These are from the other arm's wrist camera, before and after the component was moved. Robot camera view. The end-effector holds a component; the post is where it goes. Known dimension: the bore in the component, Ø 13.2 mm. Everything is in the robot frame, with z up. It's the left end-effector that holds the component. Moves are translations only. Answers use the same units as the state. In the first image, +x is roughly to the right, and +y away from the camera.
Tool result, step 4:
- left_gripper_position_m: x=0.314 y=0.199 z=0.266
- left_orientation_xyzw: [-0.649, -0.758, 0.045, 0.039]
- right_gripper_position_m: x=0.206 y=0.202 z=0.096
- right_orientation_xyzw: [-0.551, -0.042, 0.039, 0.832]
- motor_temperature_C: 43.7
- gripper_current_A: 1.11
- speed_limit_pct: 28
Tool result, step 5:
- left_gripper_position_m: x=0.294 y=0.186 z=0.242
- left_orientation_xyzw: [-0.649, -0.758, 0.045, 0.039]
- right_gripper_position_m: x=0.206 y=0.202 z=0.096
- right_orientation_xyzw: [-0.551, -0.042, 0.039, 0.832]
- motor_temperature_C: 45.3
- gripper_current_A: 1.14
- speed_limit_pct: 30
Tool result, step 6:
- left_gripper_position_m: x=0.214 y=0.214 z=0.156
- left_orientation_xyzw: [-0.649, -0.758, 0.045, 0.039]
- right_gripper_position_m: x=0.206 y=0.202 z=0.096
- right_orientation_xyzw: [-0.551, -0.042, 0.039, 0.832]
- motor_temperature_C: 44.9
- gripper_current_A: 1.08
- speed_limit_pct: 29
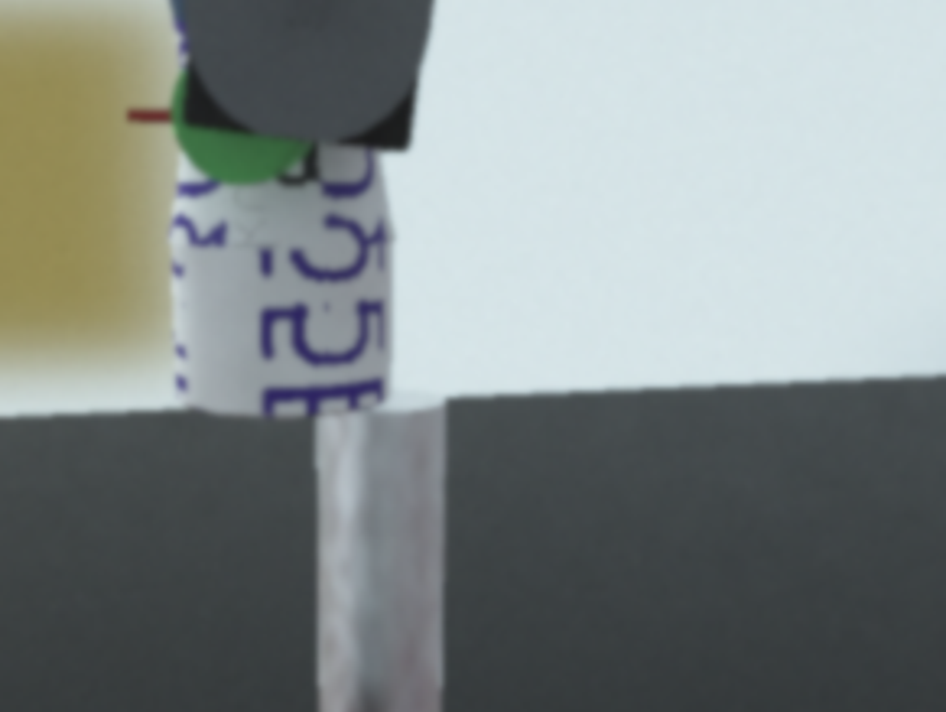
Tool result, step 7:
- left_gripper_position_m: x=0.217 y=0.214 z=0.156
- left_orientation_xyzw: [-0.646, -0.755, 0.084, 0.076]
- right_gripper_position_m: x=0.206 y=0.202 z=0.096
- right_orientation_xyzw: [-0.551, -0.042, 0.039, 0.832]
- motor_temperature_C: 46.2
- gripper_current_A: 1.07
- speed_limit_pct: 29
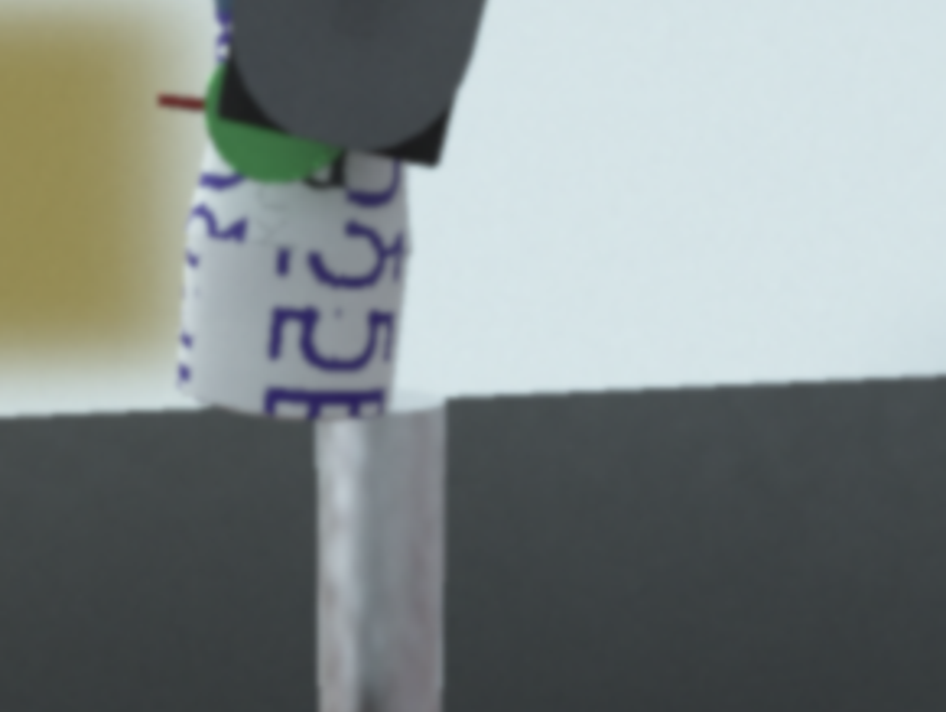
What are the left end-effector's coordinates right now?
x=0.217 y=0.214 z=0.156
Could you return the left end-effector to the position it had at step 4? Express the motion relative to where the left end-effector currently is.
x=0.097 y=-0.015 z=0.110
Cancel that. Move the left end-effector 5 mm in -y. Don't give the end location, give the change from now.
x=0.000 y=-0.005 z=0.000
